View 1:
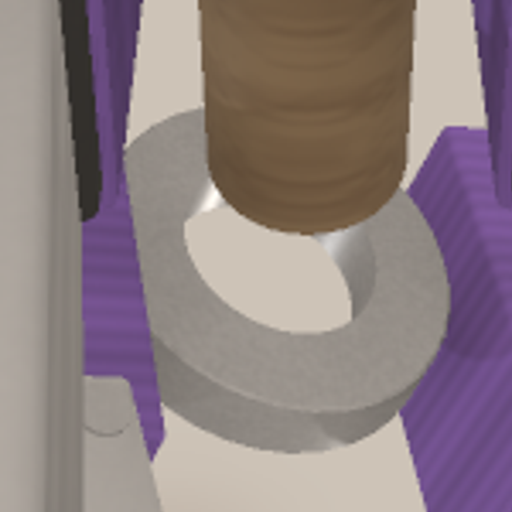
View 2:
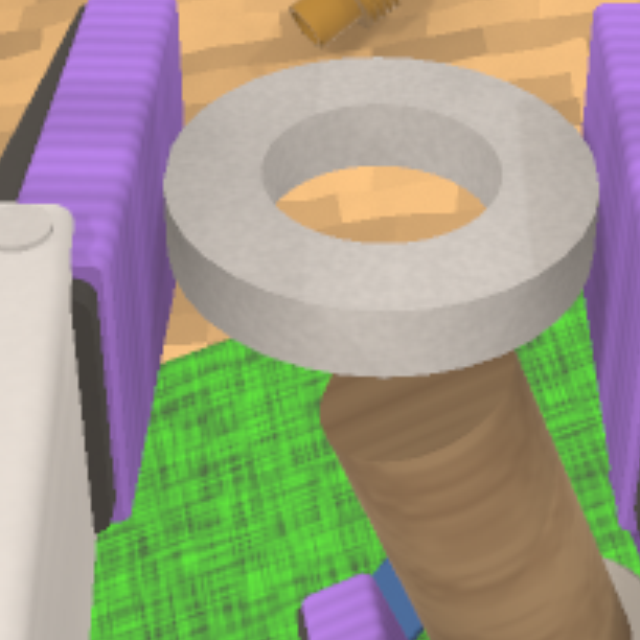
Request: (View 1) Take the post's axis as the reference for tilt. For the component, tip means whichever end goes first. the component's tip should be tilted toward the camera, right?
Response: yes
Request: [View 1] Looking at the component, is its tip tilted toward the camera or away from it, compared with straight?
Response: away
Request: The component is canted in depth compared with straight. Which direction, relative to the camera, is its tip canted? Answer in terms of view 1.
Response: Away from the camera
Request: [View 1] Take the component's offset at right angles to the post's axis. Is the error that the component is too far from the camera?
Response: Yes
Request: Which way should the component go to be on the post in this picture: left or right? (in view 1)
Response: right
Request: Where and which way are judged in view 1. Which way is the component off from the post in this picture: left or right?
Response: left
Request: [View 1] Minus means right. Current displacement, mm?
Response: 2.5 mm
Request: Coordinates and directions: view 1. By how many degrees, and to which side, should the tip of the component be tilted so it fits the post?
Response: 20.6° to the left
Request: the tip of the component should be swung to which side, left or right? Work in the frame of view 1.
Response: left
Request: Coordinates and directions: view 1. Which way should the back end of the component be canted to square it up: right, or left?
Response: It should be canted right.
